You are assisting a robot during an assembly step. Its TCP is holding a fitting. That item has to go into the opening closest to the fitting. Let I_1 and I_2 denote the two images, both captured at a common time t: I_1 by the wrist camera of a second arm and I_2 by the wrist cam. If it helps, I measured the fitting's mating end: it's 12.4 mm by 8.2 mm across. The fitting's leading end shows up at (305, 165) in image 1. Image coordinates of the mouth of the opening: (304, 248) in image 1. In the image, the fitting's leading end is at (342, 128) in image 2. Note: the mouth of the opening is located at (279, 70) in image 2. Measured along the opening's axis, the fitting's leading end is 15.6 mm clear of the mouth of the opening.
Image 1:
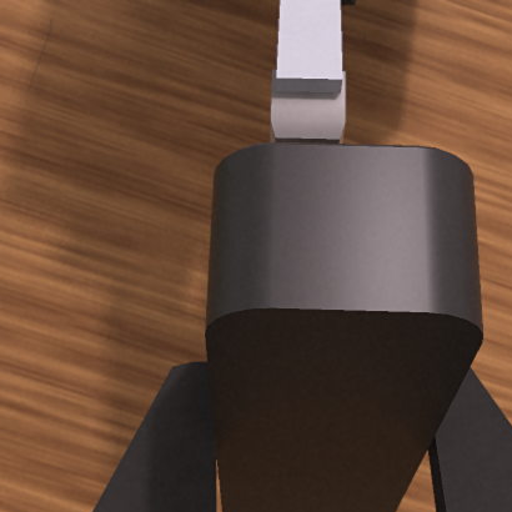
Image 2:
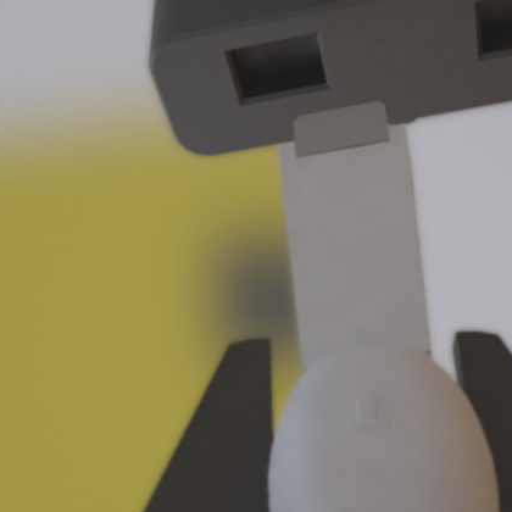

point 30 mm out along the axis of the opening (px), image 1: (307, 15)
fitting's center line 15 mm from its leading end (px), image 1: (306, 60)
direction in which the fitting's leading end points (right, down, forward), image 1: [-0.04, 0.92, -0.39]
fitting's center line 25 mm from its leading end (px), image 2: (356, 259)
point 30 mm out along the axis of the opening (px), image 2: (286, 209)
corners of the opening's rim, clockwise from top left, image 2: (229, 53), (316, 36), (327, 86), (243, 101)
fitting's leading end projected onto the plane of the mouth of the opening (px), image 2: (335, 61)
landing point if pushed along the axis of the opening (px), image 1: (303, 287)
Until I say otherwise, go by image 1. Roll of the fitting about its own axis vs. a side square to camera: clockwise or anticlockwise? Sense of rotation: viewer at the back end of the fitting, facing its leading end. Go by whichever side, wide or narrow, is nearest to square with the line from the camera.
anticlockwise
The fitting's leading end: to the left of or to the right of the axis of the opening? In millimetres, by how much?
0.0 mm
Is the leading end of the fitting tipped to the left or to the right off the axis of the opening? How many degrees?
0°
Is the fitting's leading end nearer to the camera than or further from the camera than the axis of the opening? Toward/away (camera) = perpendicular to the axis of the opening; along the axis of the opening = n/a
further
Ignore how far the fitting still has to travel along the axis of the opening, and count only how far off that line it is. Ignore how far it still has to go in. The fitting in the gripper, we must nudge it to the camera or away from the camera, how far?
To the camera, 8.4 mm.
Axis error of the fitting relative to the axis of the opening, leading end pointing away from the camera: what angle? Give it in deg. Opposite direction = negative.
0
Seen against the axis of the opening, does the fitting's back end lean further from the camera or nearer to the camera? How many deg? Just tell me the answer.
0°
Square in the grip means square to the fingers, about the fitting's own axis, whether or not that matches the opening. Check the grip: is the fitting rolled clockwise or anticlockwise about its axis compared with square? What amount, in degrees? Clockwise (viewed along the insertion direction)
11° anticlockwise
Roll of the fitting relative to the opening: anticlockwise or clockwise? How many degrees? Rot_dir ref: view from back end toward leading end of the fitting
0°
